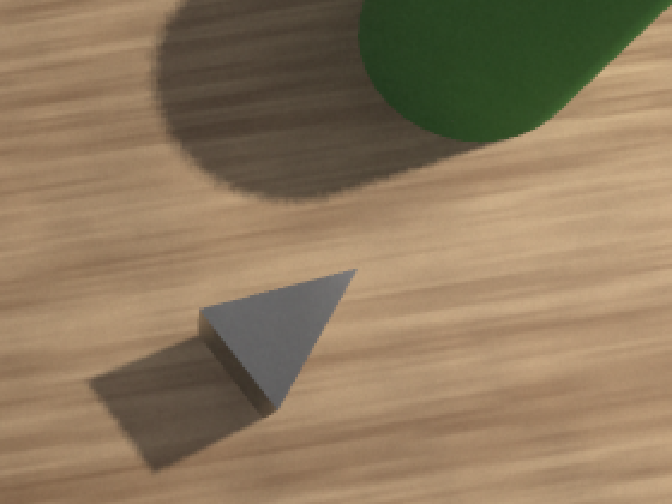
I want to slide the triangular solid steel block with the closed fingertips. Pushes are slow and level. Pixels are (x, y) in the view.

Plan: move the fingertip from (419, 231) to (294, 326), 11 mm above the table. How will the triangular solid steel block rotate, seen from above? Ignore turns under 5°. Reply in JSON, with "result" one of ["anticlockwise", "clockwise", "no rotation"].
{"result": "no rotation"}
